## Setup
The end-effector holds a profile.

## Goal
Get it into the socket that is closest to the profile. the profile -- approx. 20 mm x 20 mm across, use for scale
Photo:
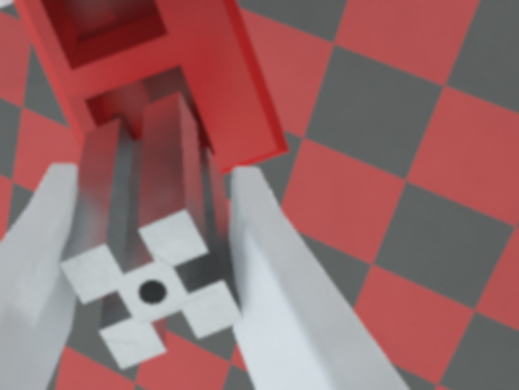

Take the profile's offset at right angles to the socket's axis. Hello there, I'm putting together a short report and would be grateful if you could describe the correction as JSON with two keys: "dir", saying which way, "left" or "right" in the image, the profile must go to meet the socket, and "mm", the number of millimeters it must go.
{"dir": "left", "mm": 1.0}

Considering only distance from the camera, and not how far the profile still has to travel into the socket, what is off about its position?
It is too far from the camera

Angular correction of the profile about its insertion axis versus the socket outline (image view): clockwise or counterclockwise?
clockwise

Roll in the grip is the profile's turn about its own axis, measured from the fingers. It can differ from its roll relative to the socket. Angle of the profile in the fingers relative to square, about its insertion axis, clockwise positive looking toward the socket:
-27°

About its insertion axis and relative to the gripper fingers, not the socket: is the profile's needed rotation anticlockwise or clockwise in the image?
clockwise

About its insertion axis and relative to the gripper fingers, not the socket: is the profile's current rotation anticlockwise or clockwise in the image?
anticlockwise
